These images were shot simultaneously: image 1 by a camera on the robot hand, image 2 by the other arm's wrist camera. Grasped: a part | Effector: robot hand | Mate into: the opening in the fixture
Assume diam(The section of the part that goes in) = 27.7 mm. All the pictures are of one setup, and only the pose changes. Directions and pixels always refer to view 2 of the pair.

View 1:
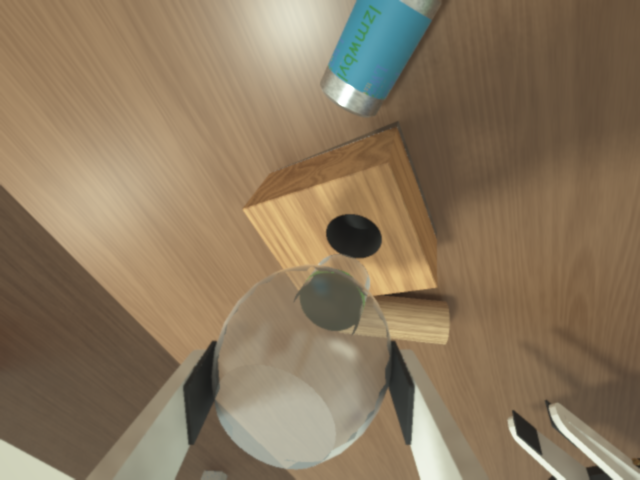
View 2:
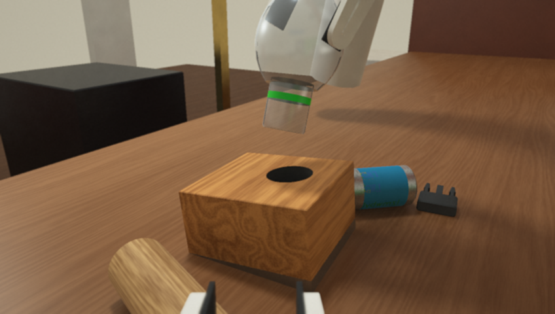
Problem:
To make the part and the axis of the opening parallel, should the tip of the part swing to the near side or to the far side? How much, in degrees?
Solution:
far side, 14°
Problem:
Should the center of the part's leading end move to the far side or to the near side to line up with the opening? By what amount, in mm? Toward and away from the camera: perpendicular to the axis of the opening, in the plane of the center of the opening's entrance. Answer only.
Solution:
far side, 1.4 mm
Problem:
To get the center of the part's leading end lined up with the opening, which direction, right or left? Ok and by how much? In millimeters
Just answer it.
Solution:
right, 1.8 mm
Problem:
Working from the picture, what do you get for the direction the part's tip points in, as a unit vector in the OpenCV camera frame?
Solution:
[-0.18, 0.98, 0.07]

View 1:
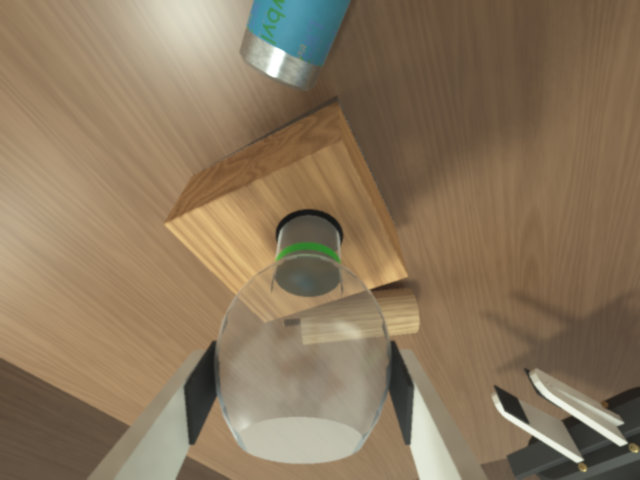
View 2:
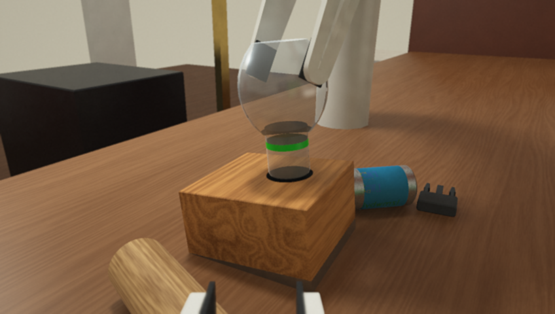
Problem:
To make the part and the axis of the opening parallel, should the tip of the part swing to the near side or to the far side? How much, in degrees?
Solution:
0°
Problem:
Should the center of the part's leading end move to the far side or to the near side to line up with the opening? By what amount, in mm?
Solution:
0.0 mm
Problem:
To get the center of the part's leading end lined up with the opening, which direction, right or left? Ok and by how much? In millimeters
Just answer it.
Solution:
0.0 mm
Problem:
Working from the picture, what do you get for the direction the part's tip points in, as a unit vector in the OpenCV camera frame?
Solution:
[0.08, 0.95, 0.30]
